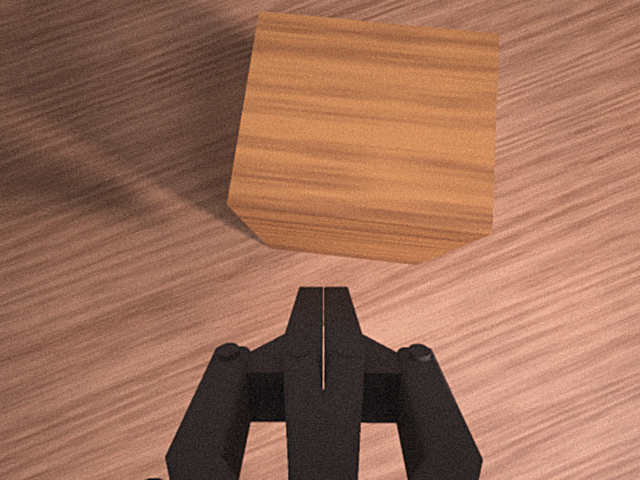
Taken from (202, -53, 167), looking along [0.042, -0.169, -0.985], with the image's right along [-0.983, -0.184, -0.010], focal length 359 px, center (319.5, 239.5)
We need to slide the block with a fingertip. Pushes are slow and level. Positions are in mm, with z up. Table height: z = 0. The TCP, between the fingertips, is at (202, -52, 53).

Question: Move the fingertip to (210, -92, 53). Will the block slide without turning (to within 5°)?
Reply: No

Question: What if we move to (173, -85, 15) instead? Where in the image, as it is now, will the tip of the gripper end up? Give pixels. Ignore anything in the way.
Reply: (403, 241)

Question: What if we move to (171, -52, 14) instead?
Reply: (396, 319)
